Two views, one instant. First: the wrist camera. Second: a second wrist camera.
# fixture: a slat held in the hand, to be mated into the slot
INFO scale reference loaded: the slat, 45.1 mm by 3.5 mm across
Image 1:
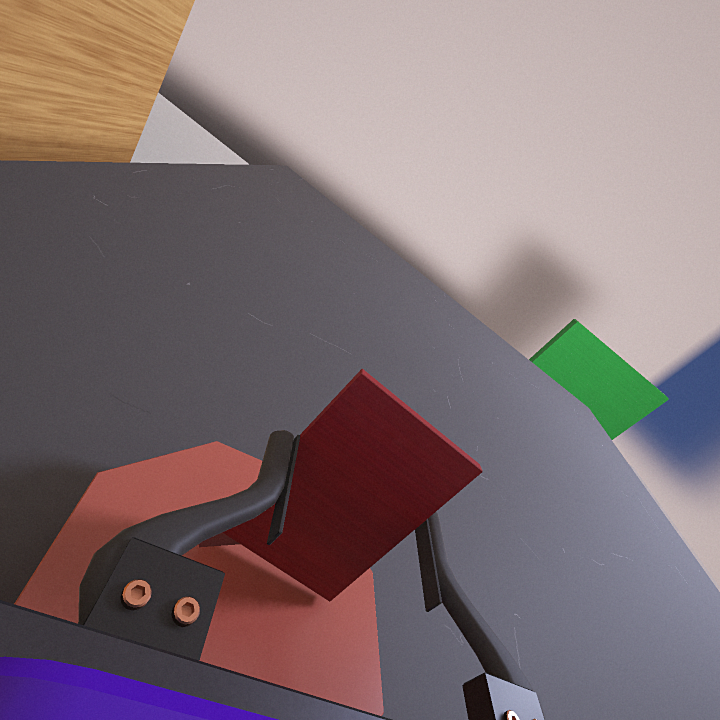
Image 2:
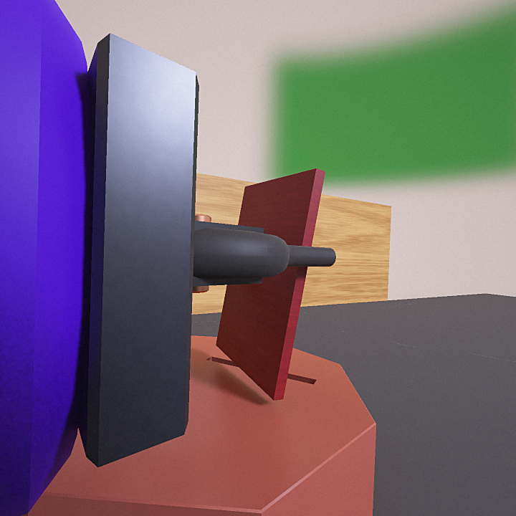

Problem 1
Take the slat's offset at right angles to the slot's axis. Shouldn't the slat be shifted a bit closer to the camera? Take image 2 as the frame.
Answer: No
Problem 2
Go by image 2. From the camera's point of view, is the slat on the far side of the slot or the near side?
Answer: The near side
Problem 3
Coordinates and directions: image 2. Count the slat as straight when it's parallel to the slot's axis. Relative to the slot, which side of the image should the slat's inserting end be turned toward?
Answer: Right
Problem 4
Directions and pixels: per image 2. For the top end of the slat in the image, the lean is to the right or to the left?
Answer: right
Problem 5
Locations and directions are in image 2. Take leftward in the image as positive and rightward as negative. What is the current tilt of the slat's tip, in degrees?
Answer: 8°
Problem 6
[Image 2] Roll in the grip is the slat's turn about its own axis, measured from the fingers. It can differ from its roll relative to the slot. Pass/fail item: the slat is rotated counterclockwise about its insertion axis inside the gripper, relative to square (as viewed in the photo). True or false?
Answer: False
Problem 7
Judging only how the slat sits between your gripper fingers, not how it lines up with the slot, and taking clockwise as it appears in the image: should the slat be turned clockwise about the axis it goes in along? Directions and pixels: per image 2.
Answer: No
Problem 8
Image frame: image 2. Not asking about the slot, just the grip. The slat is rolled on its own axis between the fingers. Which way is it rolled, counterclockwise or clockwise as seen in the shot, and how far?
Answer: Clockwise, 8°
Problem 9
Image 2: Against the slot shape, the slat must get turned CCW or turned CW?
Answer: CCW
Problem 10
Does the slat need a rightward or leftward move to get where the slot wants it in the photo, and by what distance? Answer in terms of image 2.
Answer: Rightward, 5.3 mm
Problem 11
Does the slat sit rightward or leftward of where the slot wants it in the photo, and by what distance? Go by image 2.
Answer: Leftward, 5.3 mm
